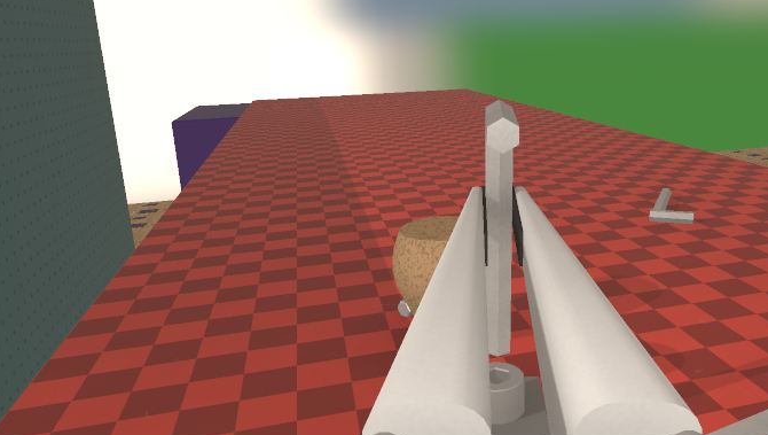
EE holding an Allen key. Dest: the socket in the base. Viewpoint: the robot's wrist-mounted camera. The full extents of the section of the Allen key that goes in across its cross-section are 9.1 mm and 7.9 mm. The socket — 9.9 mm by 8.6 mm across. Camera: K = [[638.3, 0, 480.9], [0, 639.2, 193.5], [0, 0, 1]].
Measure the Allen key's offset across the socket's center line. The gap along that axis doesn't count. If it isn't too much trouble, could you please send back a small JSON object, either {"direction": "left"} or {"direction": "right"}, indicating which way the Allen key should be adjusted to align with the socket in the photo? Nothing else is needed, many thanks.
{"direction": "left"}

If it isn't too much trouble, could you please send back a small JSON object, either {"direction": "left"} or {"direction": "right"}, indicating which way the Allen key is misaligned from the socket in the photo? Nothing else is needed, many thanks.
{"direction": "right"}

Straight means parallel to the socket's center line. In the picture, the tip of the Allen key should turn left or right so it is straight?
right

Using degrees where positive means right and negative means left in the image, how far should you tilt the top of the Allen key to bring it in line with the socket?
-2°

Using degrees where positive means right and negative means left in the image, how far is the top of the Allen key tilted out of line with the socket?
2°

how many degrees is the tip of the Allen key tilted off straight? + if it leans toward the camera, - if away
-3°

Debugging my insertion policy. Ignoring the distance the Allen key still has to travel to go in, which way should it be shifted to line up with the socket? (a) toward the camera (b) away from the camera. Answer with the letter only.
b

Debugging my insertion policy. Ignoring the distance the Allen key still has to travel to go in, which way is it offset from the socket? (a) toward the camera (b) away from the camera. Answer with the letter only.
a
